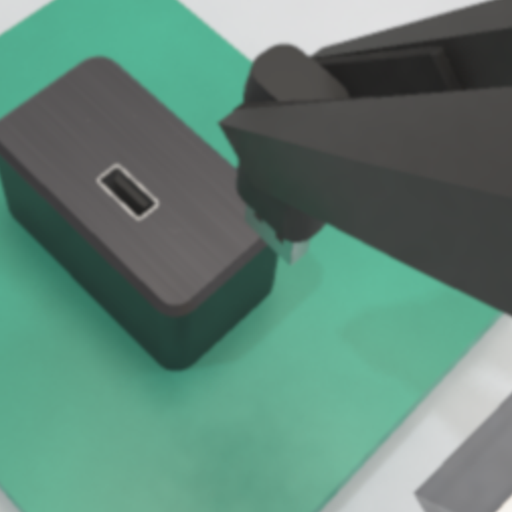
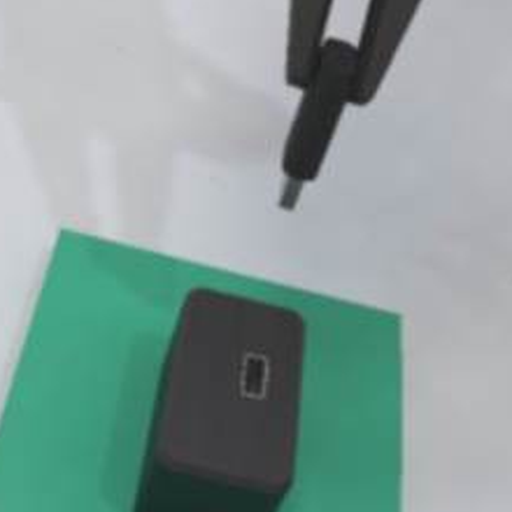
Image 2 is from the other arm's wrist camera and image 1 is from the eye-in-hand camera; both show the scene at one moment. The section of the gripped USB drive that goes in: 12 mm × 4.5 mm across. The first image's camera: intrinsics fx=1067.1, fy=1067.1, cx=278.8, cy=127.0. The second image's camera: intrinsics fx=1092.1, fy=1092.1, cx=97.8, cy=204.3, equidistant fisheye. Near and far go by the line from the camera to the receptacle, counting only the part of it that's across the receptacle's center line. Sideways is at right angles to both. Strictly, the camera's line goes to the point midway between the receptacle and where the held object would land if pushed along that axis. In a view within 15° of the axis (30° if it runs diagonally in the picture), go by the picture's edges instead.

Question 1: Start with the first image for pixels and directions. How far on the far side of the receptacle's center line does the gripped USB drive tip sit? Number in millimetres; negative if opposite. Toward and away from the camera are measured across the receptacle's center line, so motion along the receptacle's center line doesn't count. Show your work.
The first image: tip at [275, 235], receptacle at [127, 191]
The second image: tip at [287, 195], receptacle at [254, 375]
Let g be the gap along the axis, d the offset away from the first image's camera, and s the offset to the right in the first image
s ≈ 28.3 mm
In the first image it looks -10.0 mm out along the axis: 0.5 g + 0.86 d - 0.11 s = -10.0
In the second image it looks 46.7 mm out along the axis: 0.67 g - 0.64 d + 0.39 s = 46.7
Solving: g = 29.3 mm, d = -25.0 mm
=> -25.0
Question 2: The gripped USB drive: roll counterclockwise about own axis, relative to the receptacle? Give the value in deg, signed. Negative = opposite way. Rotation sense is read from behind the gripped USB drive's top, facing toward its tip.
-3
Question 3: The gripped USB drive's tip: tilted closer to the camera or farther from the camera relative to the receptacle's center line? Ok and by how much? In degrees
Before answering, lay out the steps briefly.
Tip at [275, 235]
30 mm back along its center line: [290, 143]
If it were straight, that would be at [290, 143]
The difference has a component of 0.0 px farther from the camera
At about 5.57 px/mm, that's 0.0 / 5.57 = 0.0 mm
Its top leans asin(0.0 / 30) = 0° that way
=> 0°
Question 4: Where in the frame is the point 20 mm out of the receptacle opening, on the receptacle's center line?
[123, 140]
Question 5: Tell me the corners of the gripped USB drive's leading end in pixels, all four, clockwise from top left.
[243, 220], [262, 205], [308, 251], [290, 266]
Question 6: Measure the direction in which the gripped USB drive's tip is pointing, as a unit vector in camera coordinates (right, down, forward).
[-0.08, 0.55, 0.83]
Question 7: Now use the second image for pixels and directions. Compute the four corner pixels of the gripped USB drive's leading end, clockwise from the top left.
[281, 178], [297, 183], [293, 212], [276, 207]
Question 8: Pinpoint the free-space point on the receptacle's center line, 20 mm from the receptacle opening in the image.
[277, 325]
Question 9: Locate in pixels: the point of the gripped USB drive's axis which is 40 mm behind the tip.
[332, 74]
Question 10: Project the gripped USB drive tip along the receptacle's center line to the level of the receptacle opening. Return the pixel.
[257, 271]
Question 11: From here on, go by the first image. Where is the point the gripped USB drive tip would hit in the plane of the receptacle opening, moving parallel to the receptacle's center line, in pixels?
[265, 305]
